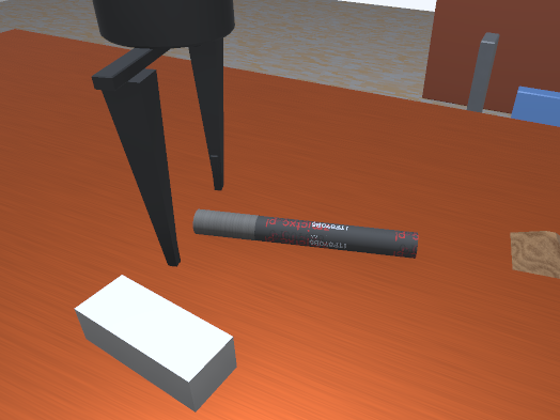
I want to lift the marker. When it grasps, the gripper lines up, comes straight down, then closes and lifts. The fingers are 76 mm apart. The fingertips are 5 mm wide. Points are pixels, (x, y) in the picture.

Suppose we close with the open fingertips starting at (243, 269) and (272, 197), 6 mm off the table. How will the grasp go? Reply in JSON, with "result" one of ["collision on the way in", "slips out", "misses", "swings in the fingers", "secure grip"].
{"result": "secure grip"}
